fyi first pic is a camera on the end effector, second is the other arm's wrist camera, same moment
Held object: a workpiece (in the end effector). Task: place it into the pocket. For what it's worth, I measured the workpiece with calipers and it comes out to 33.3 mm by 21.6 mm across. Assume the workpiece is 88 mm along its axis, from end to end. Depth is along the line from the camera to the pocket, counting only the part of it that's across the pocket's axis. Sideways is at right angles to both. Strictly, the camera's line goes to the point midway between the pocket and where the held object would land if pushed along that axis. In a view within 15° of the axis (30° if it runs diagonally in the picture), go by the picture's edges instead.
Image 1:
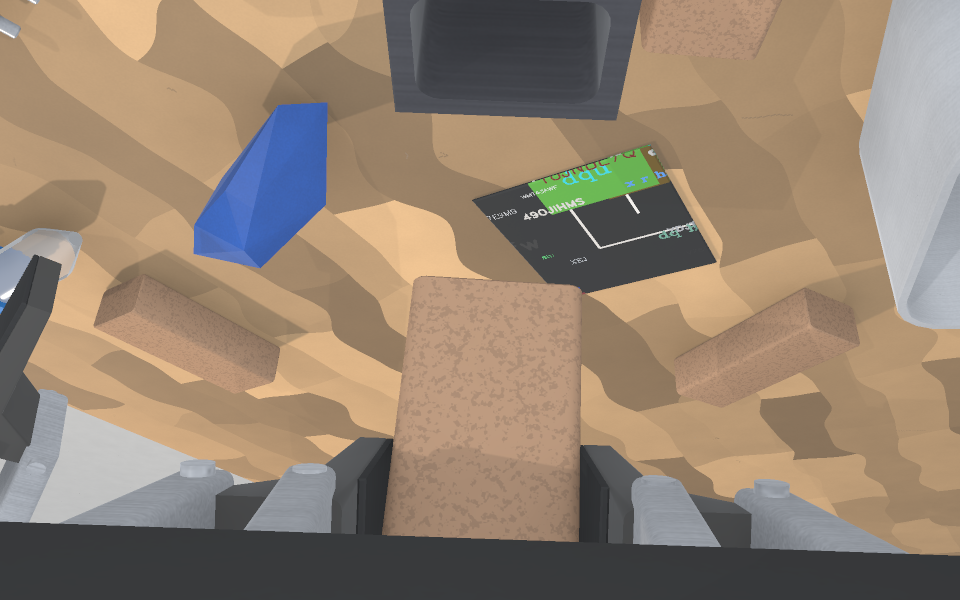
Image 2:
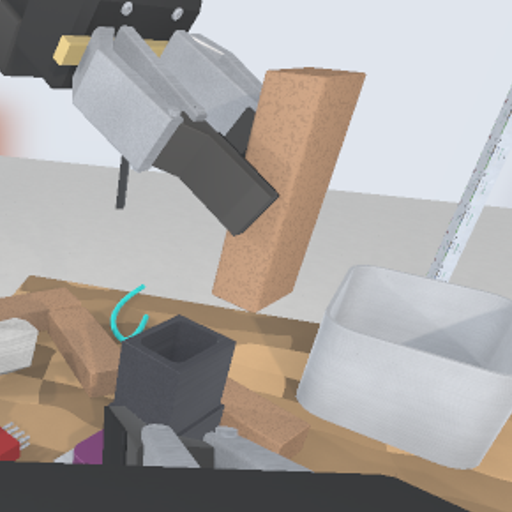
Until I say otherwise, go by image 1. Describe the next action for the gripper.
Move the workpiece 30.5 mm to the near side. Then slide it straight in.
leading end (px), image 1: [496, 305]
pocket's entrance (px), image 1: [508, 53]
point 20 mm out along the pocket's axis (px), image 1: [505, 129]
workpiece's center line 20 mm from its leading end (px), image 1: [490, 395]
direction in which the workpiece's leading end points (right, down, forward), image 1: [0.07, -0.87, 0.48]
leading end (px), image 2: [252, 292]
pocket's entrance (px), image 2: [179, 340]
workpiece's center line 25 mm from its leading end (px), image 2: [267, 239]
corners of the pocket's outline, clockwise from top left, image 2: [135, 341], [181, 319], [223, 340], [177, 364]
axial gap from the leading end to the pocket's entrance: 40.2 mm
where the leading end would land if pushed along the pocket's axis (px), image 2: [231, 368]
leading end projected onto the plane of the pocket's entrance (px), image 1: [502, 154]

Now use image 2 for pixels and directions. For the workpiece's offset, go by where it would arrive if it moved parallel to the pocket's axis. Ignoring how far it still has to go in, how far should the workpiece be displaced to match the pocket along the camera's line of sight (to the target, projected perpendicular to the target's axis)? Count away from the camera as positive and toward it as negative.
+14.5 mm

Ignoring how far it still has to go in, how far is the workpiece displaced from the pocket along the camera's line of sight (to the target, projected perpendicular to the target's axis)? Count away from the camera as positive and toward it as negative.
-14.5 mm
